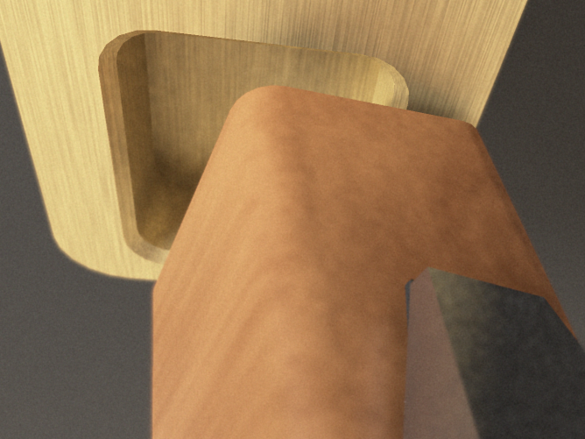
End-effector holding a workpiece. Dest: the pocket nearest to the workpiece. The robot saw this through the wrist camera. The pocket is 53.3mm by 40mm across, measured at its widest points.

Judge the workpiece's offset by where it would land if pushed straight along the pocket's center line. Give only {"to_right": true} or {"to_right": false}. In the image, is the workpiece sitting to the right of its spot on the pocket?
{"to_right": true}

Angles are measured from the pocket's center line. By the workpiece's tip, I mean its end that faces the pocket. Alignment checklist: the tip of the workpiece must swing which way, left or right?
right

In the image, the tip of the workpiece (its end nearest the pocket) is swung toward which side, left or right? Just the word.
left

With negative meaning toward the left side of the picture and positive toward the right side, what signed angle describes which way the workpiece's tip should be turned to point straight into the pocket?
+11.8°

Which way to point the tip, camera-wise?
Toward the camera.

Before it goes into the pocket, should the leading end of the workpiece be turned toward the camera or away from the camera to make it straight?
toward

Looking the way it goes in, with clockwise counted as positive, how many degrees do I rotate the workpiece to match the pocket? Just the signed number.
-16.1

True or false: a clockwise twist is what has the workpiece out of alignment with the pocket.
True

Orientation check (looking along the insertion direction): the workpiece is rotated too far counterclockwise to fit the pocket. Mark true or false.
False
